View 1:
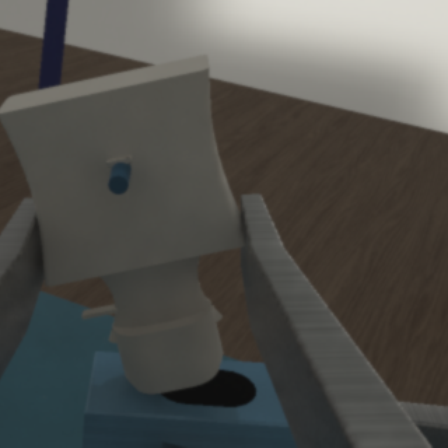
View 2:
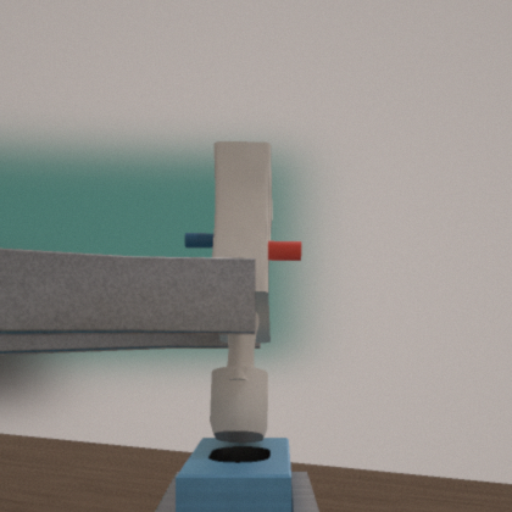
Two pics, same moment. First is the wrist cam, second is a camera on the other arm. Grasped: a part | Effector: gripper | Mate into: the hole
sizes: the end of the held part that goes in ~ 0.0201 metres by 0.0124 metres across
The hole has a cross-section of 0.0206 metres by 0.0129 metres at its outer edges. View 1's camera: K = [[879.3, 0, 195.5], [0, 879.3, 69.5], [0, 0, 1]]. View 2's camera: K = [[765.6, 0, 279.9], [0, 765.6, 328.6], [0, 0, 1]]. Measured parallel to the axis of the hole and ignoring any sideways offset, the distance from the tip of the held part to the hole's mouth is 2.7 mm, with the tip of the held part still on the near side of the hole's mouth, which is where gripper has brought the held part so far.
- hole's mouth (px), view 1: (206, 386)
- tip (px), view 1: (176, 374)
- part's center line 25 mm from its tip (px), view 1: (149, 262)
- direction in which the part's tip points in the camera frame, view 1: [0.21, 0.95, 0.23]
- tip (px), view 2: (239, 437)
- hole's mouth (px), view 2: (240, 454)
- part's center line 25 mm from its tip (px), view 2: (241, 328)
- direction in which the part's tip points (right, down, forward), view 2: [-0.01, 0.96, -0.29]
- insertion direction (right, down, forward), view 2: [0.00, 1.00, 0.01]
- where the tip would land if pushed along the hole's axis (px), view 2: (239, 449)
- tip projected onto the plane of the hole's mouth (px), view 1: (175, 386)
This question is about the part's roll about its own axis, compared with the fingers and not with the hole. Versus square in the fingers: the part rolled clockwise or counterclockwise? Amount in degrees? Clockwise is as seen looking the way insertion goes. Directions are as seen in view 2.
0.1° clockwise
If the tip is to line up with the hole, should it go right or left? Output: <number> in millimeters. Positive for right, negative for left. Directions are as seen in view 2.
0.3
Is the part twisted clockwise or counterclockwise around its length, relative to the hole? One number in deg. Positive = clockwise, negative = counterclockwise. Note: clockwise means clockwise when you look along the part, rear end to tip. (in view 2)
0.1
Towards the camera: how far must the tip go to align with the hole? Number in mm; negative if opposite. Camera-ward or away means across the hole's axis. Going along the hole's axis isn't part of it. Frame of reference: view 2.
6.2
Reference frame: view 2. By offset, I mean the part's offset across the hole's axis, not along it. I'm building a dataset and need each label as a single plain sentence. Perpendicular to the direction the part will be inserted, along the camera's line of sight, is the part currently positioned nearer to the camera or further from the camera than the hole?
It is positioned further from the camera.
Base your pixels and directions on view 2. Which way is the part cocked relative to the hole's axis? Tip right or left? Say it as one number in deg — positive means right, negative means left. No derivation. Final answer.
-1.6
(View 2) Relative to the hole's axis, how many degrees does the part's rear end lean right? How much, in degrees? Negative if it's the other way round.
1.6
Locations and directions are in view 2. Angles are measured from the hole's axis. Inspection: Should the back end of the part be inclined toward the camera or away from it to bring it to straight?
The back end should be inclined 17.3° toward the camera.
